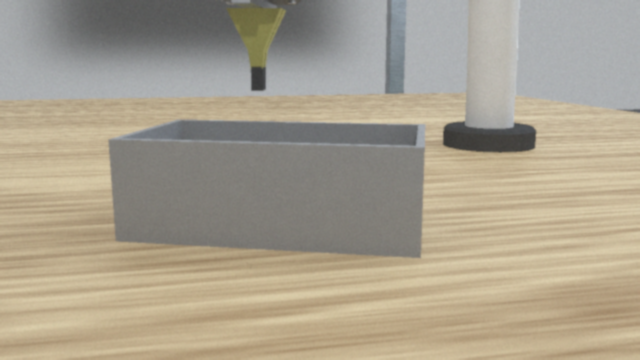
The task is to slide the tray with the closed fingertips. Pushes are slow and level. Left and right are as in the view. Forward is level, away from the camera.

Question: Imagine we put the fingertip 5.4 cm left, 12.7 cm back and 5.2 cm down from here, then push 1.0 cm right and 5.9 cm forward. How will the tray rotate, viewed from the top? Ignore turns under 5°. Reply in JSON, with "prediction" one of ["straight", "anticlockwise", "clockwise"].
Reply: {"prediction": "clockwise"}
